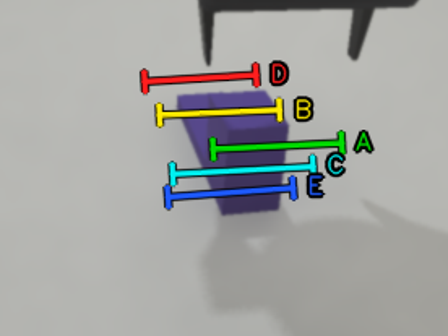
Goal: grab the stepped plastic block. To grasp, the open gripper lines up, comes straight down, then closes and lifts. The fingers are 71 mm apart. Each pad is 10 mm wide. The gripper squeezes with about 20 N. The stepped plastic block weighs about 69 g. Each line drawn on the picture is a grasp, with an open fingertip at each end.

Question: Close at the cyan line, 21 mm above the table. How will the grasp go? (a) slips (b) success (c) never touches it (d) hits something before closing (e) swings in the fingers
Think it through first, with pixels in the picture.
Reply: Open fingertips: [172, 174] and [313, 166]
Way in: clear.
The fingers overlap it by 29 mm from their tips.
Width at the pads: 29 mm
Once gripped, the pads press on it head-on.
Weight: about 69 g
Center of mass: [234, 144], 27 mm horizontally from the middle of where it's gripped
The pads can hold that.
Answer: b
